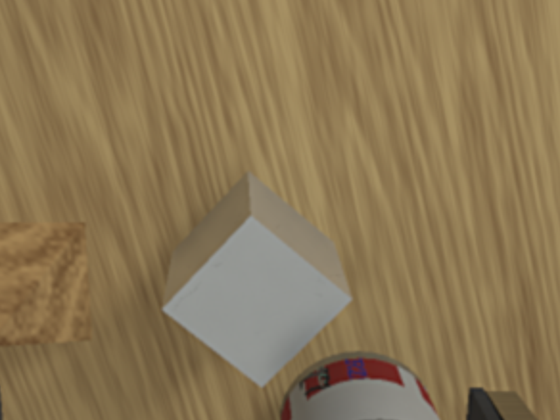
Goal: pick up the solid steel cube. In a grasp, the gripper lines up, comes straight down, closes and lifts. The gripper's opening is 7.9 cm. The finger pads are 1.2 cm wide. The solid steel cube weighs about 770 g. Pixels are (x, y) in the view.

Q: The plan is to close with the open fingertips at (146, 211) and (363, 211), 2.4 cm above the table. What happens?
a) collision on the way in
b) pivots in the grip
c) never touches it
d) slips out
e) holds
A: d
